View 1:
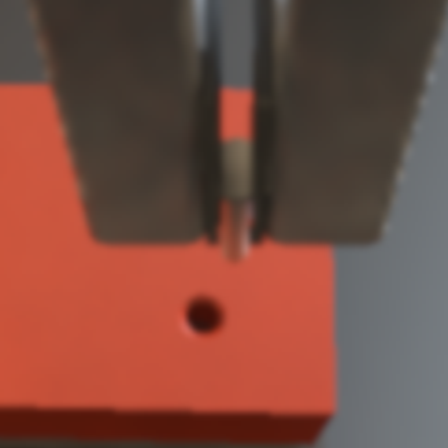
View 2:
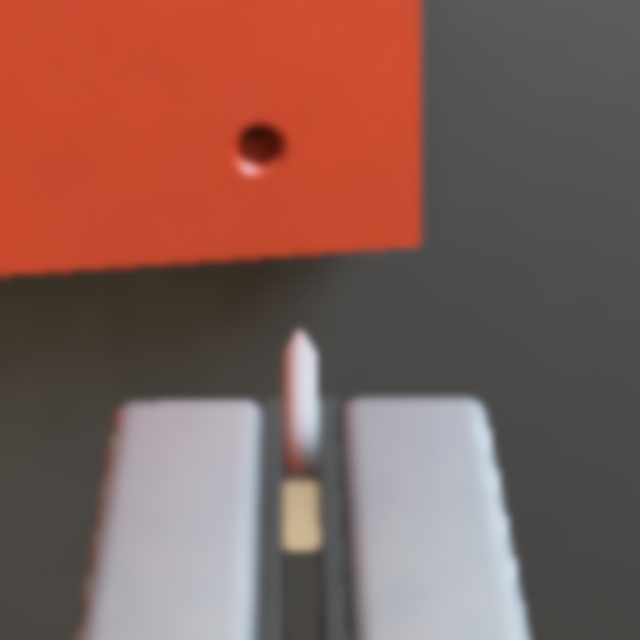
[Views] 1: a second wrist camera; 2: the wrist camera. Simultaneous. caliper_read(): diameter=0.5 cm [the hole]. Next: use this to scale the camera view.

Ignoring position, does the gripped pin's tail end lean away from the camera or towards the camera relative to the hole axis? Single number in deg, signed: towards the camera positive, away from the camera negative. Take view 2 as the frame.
0.0

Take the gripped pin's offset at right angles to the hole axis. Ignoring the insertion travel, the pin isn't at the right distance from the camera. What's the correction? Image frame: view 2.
Bring it closer to the camera.

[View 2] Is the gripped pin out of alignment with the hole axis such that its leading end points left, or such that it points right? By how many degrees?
Right, 5.6°

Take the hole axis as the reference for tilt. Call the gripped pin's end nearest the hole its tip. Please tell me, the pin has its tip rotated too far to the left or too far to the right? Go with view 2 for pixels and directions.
Too far to the right.

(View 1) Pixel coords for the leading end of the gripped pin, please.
(234, 263)

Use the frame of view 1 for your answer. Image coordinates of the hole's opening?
(203, 316)

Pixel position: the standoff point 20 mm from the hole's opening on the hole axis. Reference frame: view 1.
(216, 265)

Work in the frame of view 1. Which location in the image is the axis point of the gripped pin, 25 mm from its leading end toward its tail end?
(235, 176)

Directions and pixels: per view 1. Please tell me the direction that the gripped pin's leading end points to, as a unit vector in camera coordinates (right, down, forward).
[0.09, 0.24, 0.97]

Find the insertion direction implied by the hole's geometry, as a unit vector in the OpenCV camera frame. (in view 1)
[0.00, 0.26, 0.97]

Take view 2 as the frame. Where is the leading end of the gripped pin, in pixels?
(299, 332)

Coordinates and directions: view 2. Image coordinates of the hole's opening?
(259, 148)

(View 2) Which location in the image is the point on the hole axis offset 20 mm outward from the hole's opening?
(275, 229)

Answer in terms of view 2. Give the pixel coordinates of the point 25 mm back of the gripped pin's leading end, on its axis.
(300, 499)

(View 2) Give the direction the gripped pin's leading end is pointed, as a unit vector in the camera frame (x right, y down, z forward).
[-0.02, -0.33, 0.94]

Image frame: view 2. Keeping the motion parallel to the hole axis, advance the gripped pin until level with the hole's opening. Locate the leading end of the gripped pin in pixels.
(269, 184)

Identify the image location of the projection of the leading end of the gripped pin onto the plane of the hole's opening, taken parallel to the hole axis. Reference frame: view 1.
(210, 347)

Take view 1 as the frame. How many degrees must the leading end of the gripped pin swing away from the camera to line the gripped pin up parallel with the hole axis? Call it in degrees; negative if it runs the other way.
-2.2
